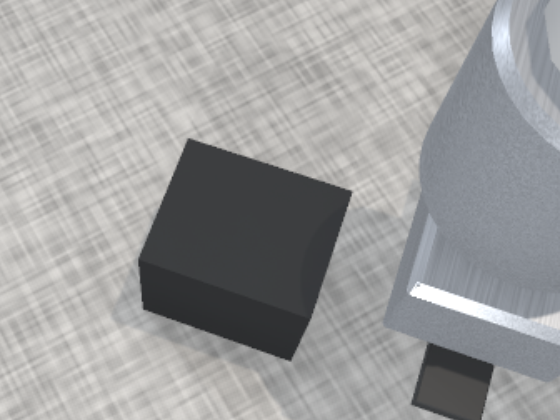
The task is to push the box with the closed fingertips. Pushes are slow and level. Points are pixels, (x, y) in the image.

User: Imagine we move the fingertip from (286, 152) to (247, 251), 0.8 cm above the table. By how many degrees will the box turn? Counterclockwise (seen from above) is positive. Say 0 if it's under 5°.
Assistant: 0

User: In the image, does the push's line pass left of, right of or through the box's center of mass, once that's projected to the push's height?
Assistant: Through it

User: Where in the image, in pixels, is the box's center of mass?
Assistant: (241, 253)

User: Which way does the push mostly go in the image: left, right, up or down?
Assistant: down
